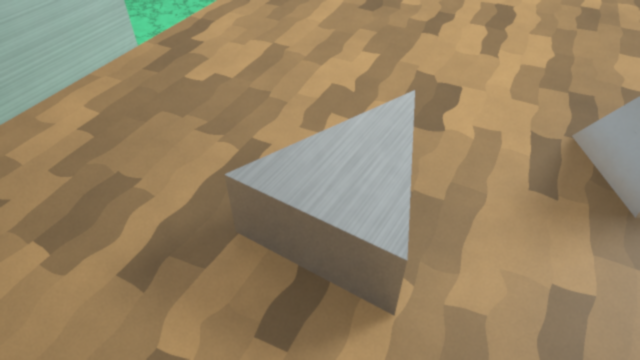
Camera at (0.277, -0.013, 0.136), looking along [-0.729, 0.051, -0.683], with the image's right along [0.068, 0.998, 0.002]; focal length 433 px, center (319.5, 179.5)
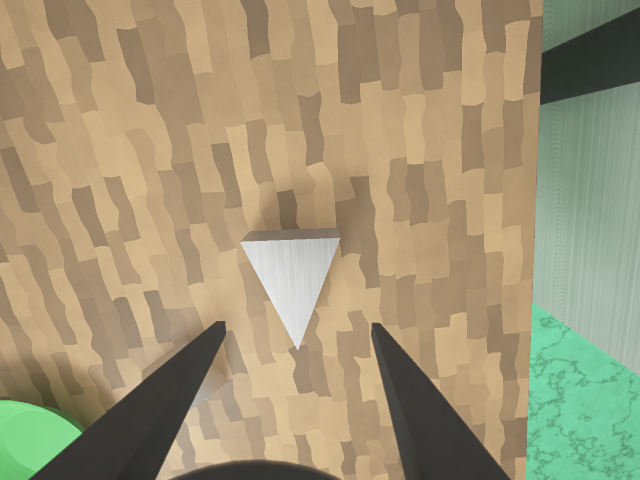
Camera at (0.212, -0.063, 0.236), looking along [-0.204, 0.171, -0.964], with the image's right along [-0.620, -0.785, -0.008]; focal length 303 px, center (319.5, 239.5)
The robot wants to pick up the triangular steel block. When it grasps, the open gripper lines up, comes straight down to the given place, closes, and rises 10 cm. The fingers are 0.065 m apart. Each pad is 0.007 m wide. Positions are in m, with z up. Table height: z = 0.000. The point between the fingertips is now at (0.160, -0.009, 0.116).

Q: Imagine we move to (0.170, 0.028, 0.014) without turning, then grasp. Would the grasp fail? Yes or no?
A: Yes
